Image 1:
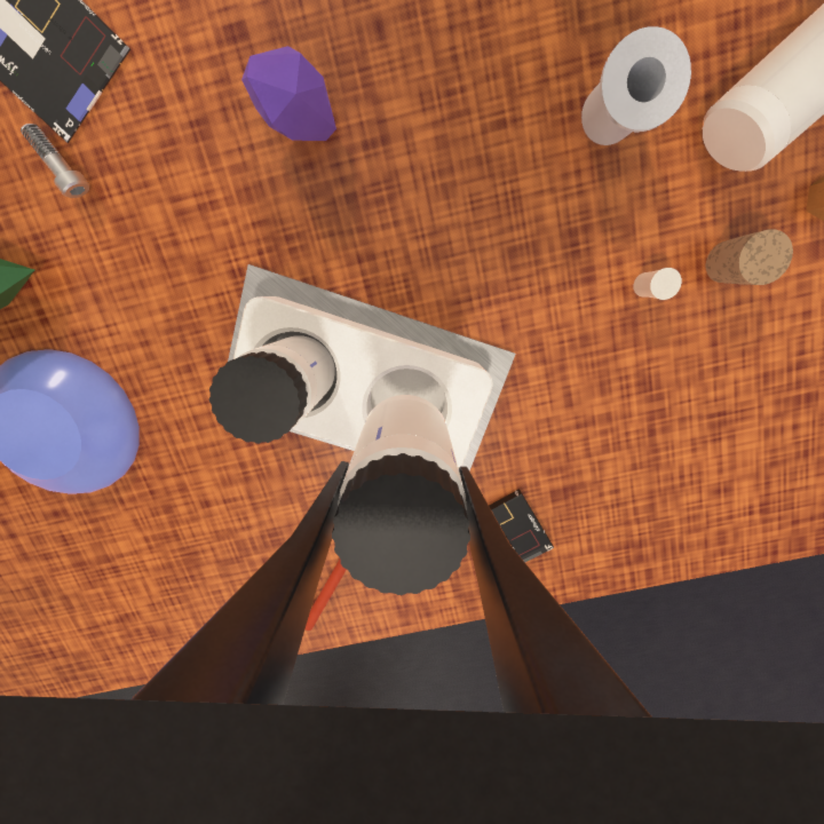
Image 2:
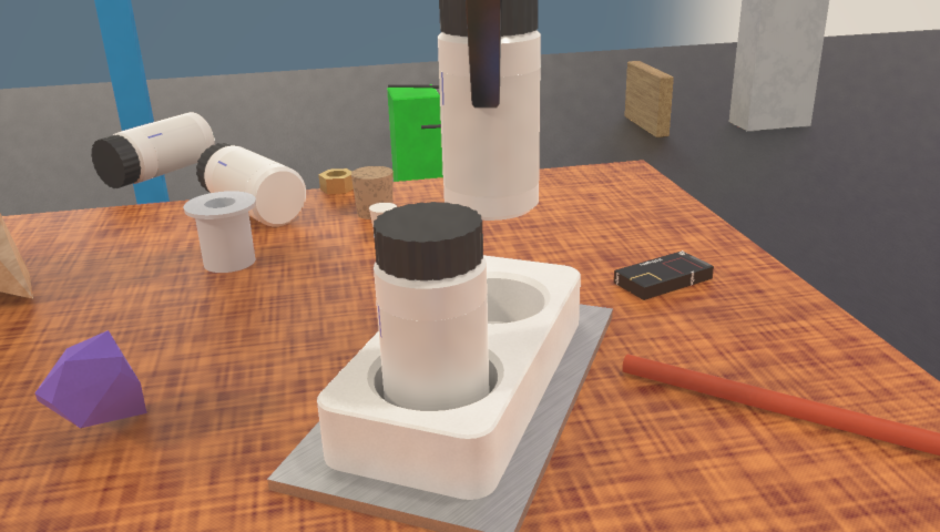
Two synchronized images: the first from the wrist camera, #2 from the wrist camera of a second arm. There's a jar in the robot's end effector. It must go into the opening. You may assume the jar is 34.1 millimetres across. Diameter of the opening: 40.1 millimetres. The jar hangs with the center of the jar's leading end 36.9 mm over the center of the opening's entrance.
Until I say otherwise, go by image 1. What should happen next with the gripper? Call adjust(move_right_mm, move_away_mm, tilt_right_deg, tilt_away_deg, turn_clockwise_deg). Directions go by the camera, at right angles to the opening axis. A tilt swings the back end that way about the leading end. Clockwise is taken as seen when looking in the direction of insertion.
adjust(0.1, -0.3, 0, 0, 0)
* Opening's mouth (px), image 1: [407, 409]
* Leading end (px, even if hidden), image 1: [405, 434]
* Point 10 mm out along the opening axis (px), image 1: [406, 415]
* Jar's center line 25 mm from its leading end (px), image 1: [404, 458]
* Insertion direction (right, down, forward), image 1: [0.00, -0.27, 0.96]
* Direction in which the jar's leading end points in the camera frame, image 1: [0.00, -0.27, 0.96]
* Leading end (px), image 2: [491, 205]
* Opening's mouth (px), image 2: [492, 296]
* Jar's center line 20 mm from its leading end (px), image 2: [490, 151]
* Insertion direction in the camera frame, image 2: [0.03, 0.91, 0.42]
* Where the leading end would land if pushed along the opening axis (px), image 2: [493, 296]
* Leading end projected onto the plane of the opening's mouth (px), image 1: [406, 410]
